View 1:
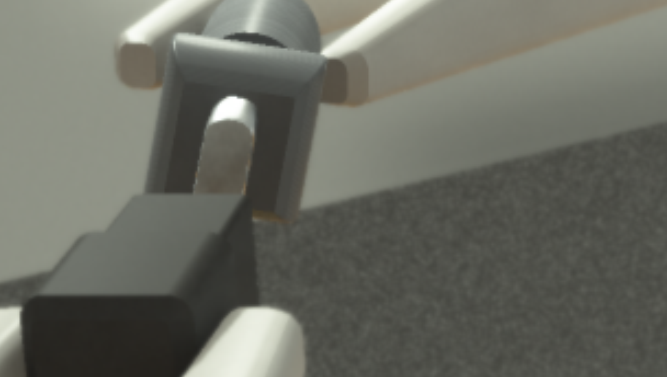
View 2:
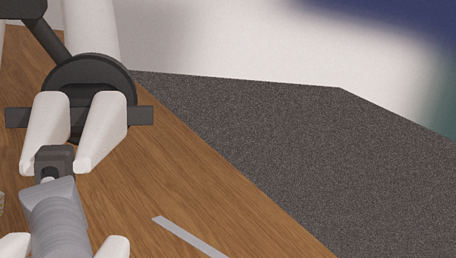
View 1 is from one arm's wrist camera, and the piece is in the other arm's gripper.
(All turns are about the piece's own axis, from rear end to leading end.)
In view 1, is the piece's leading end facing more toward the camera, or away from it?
Toward
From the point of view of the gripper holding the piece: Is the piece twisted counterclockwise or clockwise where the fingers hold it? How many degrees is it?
Counterclockwise, 11°
